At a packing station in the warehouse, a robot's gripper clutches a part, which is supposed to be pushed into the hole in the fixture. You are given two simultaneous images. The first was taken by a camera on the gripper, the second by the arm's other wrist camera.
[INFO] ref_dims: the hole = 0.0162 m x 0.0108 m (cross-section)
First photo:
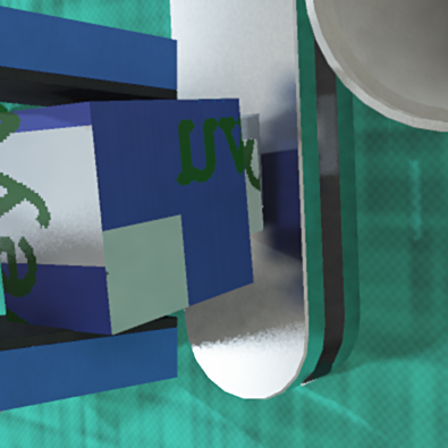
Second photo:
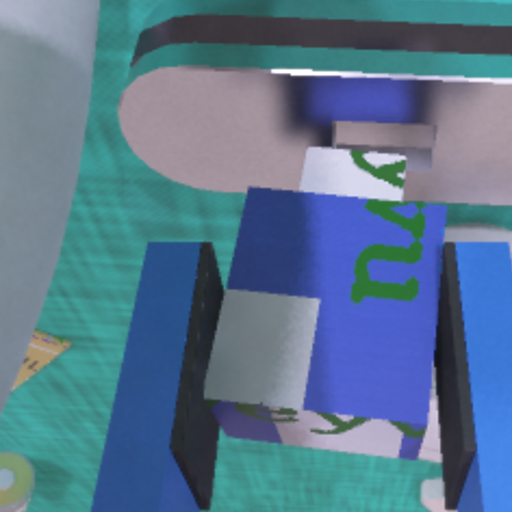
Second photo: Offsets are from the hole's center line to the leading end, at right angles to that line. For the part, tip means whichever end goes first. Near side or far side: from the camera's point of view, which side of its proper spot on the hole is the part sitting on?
Far side
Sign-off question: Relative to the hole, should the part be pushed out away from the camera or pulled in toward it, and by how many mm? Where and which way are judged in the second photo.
In toward the camera, 2.3 mm
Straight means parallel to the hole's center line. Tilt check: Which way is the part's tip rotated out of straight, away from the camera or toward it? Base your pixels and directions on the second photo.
The tip is rotated 5.5° toward the camera.
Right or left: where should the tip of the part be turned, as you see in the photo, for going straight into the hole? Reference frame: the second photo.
left
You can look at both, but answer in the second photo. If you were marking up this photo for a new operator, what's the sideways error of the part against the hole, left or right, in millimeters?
Left, 4.0 mm
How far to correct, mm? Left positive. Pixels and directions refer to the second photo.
-4.0 mm
